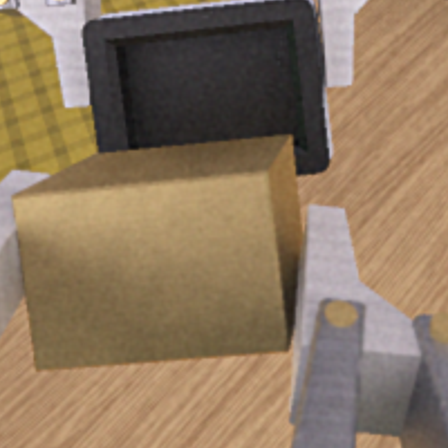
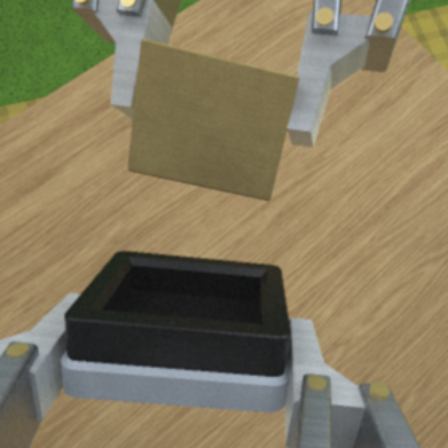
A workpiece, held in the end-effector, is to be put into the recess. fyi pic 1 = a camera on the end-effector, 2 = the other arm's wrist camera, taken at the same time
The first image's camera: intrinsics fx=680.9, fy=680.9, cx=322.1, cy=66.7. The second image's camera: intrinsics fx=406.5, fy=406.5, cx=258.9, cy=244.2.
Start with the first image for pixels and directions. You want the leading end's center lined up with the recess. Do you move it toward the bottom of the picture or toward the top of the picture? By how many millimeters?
Up, 21 mm
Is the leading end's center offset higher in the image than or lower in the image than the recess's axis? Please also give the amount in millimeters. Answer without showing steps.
Lower, 21 mm
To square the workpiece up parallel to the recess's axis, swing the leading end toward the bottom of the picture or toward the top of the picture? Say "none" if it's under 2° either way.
none
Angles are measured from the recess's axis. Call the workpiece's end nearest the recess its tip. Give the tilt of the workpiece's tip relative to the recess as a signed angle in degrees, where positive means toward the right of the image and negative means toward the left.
+6°
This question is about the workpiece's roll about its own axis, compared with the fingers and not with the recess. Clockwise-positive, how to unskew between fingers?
+14°
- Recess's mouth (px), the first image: x=207, y=97
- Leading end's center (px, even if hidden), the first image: x=201, y=212
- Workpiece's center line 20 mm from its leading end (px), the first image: x=174, y=244
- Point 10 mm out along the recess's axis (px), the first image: x=202, y=102
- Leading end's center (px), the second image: x=205, y=176
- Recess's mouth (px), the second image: x=190, y=286
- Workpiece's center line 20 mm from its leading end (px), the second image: x=216, y=112
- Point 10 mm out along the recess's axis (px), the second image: x=192, y=255
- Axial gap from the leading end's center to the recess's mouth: 29 mm
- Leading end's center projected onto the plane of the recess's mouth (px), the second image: x=200, y=258
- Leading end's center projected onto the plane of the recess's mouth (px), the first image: x=216, y=180
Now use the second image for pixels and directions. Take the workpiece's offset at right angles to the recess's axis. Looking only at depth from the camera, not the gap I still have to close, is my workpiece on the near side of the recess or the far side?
It's on the far side.
